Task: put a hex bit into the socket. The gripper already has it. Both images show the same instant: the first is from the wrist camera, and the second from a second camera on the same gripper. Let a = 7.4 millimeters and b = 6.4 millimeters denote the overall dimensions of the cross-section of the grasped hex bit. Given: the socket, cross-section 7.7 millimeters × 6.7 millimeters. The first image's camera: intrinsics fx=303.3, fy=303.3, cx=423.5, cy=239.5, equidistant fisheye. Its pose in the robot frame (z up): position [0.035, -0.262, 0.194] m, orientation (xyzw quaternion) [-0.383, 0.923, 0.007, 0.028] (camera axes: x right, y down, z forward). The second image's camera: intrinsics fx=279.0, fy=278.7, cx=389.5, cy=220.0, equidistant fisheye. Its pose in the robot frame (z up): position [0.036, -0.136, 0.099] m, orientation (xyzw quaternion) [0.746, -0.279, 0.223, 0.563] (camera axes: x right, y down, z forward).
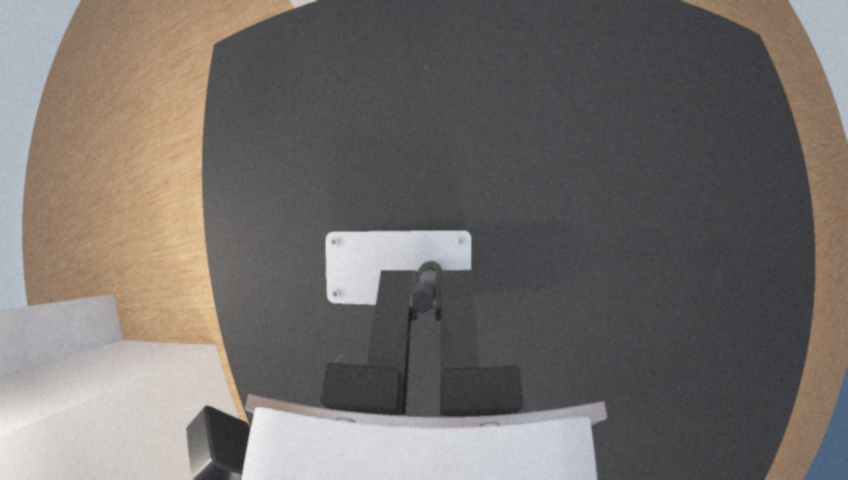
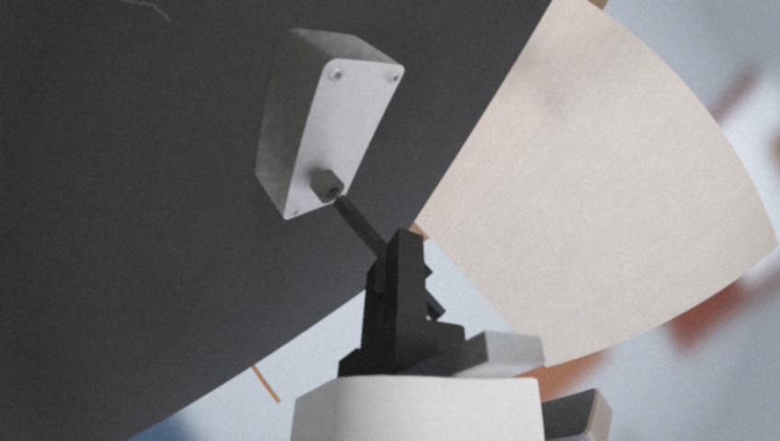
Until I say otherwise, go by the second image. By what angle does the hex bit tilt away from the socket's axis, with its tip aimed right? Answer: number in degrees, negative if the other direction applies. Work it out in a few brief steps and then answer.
Tip at [338, 200]
50 mm back along its center line: [414, 288]
If it were straight, that would be at [414, 287]
The difference has a component of 0.3 px left
At about 2.52 px/mm, that's 0.3 / 2.52 = 0.1 mm
Its tail end leans asin(0.1 / 50) = 0° that way
Answer: 0

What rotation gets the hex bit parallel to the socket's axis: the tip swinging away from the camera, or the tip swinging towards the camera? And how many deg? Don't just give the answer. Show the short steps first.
If it were straight, the hex bit would be seen about 64° from end-on
It's seen about 65° from end-on
Its tail end leans 65 - 64 = 1° away from the camera, so its tip points towards the camera
Answer: 1° away
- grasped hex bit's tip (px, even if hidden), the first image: [429, 275]
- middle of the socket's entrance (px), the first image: [430, 274]
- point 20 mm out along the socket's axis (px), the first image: [428, 279]
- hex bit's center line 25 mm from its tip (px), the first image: [427, 282]
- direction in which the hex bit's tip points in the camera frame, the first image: [0.05, 0.01, 1.00]
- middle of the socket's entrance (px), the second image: [332, 193]
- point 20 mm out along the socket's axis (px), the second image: [359, 225]
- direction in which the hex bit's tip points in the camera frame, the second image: [-0.65, -0.72, 0.27]
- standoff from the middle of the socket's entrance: 4.6 mm
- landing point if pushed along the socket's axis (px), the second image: [332, 193]
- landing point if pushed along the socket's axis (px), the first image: [430, 274]
